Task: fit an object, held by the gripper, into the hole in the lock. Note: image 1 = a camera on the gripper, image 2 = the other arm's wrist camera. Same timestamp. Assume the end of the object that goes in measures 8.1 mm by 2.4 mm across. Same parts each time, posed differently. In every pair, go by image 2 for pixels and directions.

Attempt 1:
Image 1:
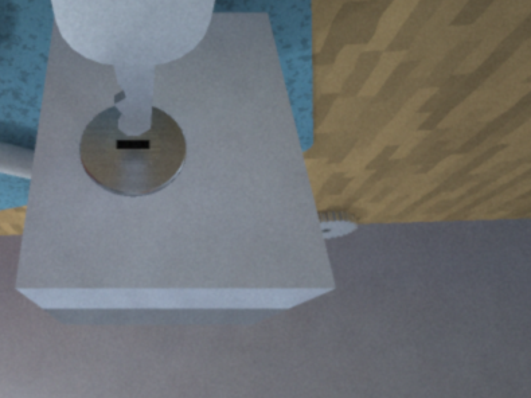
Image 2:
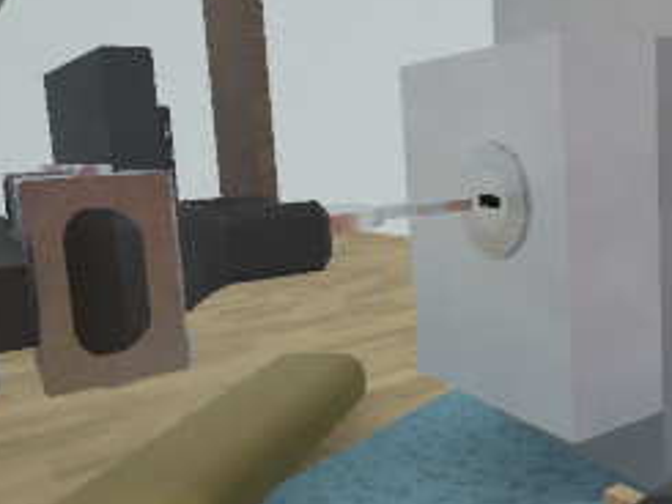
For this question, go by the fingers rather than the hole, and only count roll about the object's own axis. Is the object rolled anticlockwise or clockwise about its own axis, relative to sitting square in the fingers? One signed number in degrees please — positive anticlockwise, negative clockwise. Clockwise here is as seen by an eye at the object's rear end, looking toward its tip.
0
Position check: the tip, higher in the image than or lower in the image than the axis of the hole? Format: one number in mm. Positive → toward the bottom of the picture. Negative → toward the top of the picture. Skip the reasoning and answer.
0.0
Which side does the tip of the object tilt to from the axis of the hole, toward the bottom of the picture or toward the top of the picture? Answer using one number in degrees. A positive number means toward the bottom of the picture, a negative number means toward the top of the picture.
0
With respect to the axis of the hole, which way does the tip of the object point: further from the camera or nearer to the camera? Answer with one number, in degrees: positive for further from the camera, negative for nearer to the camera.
0
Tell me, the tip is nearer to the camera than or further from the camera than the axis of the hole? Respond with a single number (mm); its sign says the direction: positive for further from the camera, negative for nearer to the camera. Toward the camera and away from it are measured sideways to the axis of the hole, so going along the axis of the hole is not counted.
0.0
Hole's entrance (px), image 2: (489, 201)
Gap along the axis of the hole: 5.7 mm

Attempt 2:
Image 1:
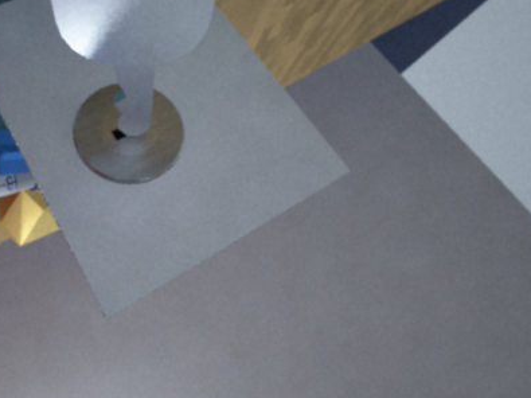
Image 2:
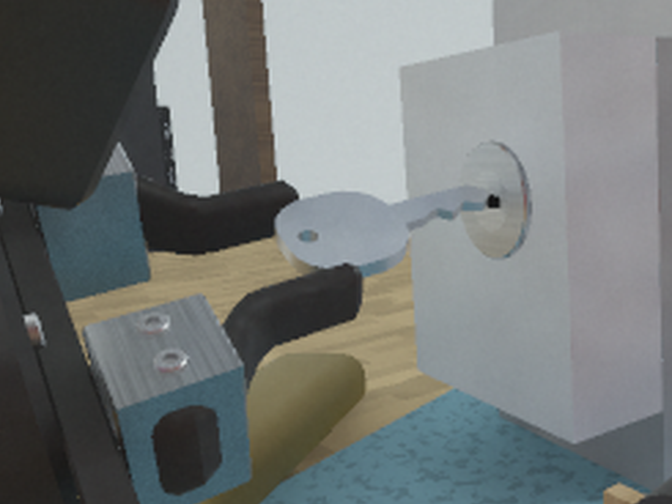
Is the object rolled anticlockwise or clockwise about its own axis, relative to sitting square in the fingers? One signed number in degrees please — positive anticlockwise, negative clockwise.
0
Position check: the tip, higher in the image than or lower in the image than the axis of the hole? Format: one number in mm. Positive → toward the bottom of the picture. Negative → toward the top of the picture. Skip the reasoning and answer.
-1.4
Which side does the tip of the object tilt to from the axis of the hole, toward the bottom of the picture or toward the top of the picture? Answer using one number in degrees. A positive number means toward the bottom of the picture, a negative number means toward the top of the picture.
-8
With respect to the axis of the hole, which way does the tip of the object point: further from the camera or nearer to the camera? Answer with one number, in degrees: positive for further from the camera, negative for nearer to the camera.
-1
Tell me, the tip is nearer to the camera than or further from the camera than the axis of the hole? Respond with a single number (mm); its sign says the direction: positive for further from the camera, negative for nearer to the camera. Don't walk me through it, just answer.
0.0
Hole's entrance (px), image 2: (489, 201)
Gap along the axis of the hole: 0.8 mm

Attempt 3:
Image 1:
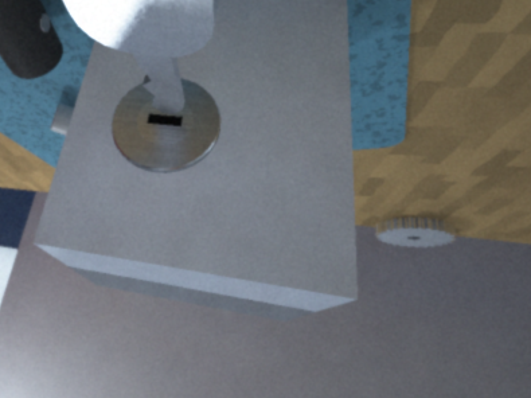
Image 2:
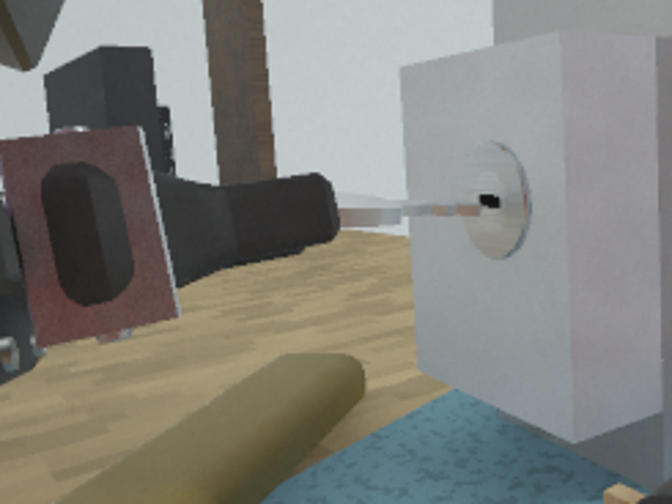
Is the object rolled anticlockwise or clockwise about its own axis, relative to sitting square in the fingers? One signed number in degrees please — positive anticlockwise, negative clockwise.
-16
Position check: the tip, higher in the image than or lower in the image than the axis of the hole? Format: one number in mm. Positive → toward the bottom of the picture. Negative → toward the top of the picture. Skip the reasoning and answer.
+1.5
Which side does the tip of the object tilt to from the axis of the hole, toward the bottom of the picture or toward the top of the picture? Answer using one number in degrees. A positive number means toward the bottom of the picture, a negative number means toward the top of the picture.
+5
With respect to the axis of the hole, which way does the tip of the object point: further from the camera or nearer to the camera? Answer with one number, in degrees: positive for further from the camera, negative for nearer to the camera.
+4
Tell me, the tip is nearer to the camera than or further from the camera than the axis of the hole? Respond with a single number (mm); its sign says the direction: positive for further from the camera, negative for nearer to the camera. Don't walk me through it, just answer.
+1.0
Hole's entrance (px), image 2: (489, 201)
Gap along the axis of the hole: 2.5 mm

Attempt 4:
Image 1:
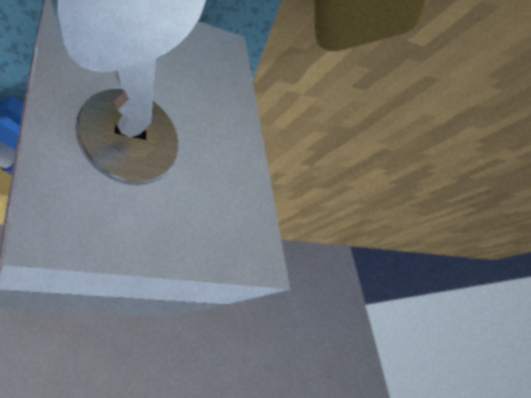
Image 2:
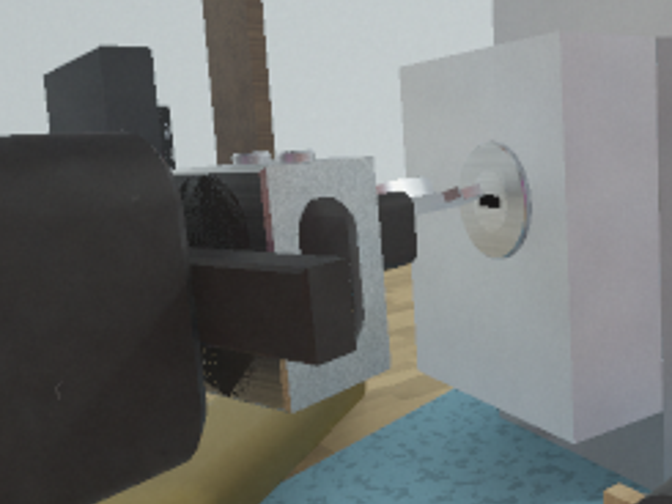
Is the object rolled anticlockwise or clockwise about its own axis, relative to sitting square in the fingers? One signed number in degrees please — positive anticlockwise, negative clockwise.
+23
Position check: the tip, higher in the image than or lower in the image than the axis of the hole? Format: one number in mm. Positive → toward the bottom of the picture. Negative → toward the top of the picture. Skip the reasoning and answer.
-2.1
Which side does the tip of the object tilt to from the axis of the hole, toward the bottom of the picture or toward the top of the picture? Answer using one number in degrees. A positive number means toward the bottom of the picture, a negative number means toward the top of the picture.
-3
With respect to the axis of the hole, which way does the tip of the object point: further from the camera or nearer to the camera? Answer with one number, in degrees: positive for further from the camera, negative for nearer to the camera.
+21
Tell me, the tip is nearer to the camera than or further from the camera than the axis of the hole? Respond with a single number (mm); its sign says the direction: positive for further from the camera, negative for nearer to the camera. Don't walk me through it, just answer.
-0.9
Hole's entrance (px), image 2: (489, 201)
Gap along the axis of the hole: 3.6 mm

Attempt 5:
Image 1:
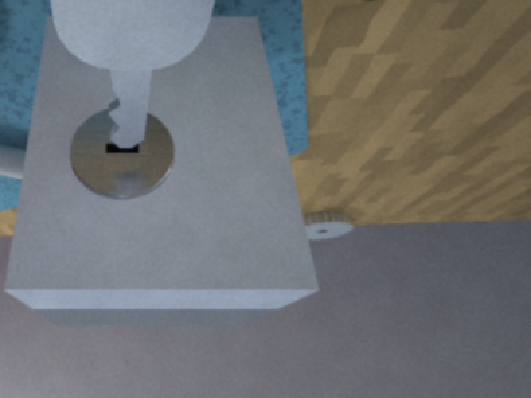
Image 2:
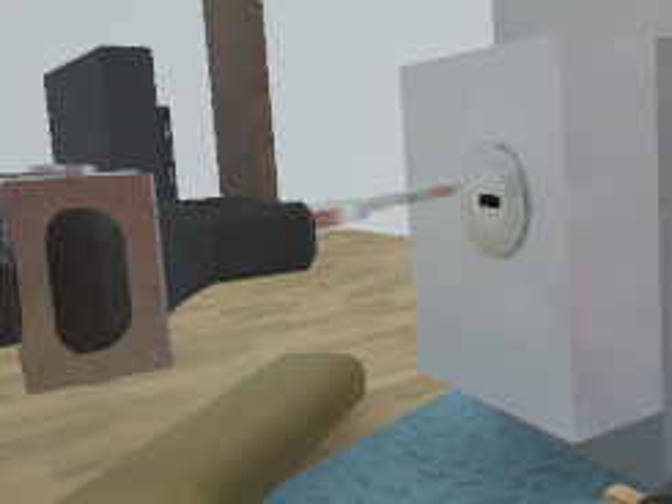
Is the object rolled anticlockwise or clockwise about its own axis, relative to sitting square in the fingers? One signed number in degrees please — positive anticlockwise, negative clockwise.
+2
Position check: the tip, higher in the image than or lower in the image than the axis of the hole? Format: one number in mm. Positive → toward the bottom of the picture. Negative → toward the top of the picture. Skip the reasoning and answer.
-3.7
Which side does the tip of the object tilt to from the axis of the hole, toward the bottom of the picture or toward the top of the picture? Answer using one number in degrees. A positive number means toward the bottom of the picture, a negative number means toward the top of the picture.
-5
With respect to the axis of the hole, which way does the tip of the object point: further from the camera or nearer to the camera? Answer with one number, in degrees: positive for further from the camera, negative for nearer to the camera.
-3
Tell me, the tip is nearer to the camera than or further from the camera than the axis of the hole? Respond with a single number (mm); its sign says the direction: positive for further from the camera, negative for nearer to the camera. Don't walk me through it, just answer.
+0.7
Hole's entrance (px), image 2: (489, 201)
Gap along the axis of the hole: 7.8 mm

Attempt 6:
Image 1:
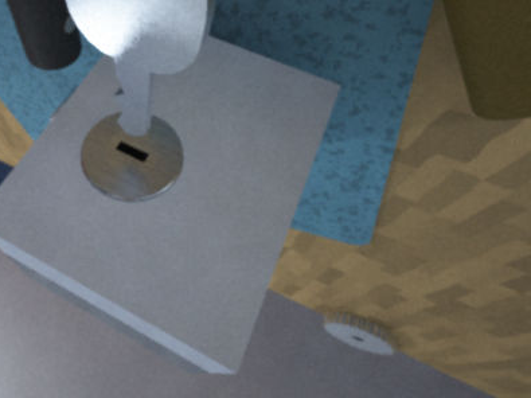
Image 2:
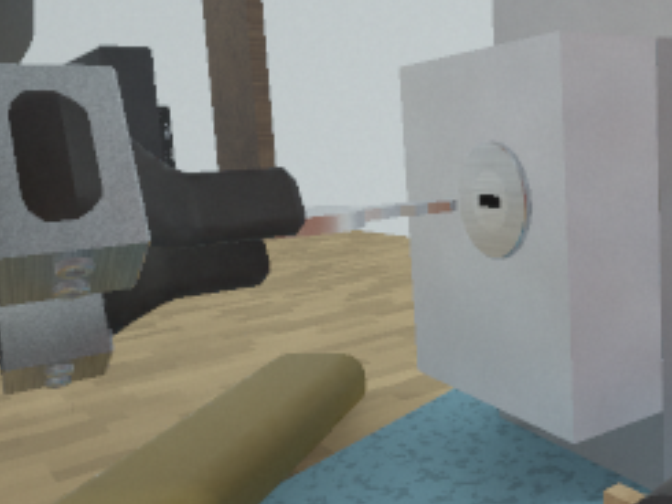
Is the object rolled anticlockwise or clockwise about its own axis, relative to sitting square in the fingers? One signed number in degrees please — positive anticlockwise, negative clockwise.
-28
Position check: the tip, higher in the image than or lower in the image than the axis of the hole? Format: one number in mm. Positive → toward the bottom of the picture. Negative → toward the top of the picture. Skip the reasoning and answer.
-0.1
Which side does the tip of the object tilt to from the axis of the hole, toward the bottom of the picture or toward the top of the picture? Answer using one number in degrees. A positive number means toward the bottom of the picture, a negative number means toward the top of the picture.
0
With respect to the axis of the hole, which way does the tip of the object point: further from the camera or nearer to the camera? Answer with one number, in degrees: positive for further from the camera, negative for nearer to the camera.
0
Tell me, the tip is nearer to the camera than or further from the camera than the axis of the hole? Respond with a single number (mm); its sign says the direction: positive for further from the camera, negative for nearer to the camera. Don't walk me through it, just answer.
-0.1
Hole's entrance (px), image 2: (489, 201)
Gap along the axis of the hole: 9.7 mm
